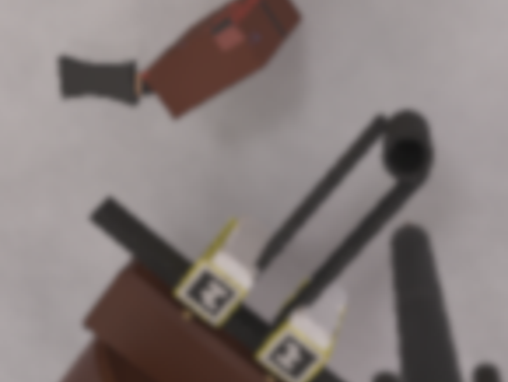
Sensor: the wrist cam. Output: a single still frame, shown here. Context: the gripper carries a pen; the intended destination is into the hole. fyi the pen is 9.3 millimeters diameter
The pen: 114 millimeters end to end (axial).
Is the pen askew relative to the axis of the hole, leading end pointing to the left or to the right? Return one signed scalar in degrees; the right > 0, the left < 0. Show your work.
Leading end at (407, 223)
50 mm back along its center line: (417, 291)
If it were straight, that would be at (408, 292)
The difference has a component of 9.2 px to the right
At about 5.27 px/mm, that's 9.2 / 5.27 = 1.7 mm
Its rear end leans asin(1.7 / 50) = 2° that way, so its leading end points to the left
=> -2
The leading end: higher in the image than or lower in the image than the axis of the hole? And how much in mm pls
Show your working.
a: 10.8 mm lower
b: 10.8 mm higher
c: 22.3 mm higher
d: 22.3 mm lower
Leading end at (407, 223), hole at (407, 156)
Gap along the axis ≈ 28.4 mm
Pushed straight in, it lands at (406, 195)
Its miss has a component of 39.1 px toward the bottom of the picture
Scale that way ≈ 3.61 px/mm
Offset = 39.1 / 3.61 = 10.8 mm
=> a
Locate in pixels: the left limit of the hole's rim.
(389, 156)
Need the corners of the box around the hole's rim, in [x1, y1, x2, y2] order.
[389, 138, 426, 174]
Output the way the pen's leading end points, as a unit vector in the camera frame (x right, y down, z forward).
[-0.03, -0.24, 0.97]
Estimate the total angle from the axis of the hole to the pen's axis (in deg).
2 degrees
